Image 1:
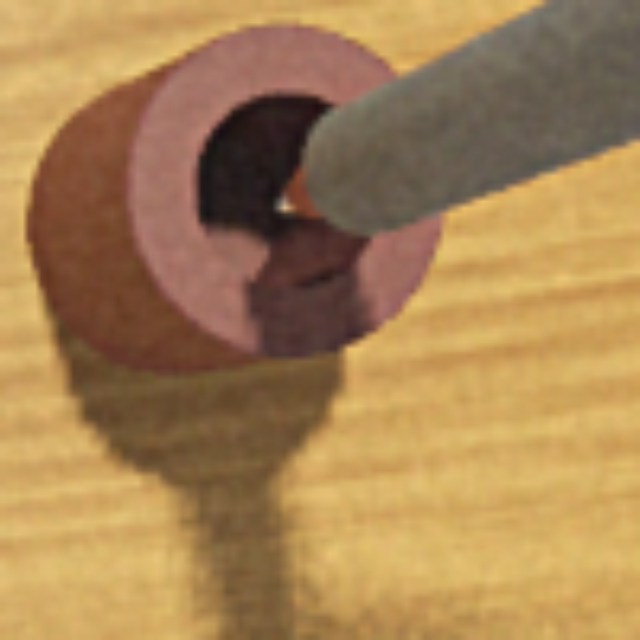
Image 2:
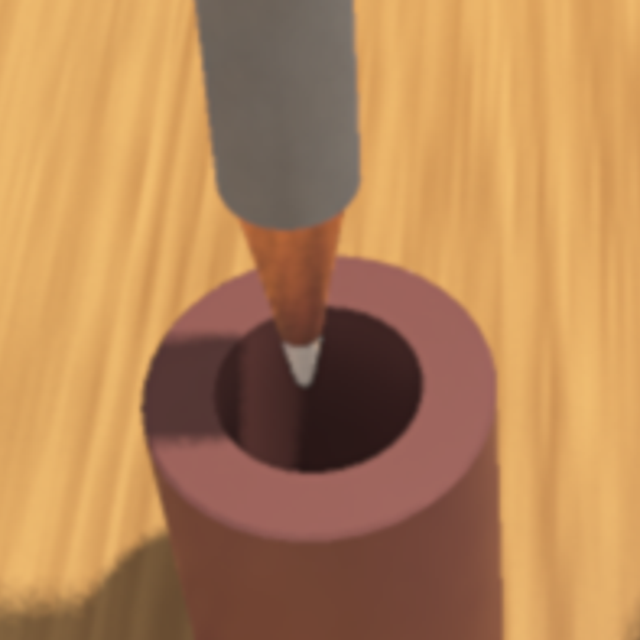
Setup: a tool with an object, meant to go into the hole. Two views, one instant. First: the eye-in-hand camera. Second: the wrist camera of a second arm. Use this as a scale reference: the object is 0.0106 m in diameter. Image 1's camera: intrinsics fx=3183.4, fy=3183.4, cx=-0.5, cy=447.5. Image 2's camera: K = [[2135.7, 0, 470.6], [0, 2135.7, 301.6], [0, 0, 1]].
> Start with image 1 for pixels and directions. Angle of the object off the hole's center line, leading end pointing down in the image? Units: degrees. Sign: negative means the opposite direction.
2
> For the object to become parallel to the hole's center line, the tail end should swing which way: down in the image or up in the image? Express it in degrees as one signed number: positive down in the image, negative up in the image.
2
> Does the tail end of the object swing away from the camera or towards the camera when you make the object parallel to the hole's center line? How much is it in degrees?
1 degree away
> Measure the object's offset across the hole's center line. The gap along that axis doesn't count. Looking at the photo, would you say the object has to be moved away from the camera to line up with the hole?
Yes
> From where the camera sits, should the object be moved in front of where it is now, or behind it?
behind
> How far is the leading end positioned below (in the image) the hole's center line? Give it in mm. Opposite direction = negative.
1.1
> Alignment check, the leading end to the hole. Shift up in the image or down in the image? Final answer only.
Up
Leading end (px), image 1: (284,204)
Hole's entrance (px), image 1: (289,190)
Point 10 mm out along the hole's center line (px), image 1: (326,178)
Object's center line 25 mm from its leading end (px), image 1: (373,165)
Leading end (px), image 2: (304,379)
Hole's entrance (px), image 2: (318,387)
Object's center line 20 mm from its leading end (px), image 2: (291,209)
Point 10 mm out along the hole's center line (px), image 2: (308,308)
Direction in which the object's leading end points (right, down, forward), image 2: [-0.01, 0.65, 0.76]
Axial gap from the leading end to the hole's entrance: 0.2 mm
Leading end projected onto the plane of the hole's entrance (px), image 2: (304,380)
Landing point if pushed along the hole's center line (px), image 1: (283,204)
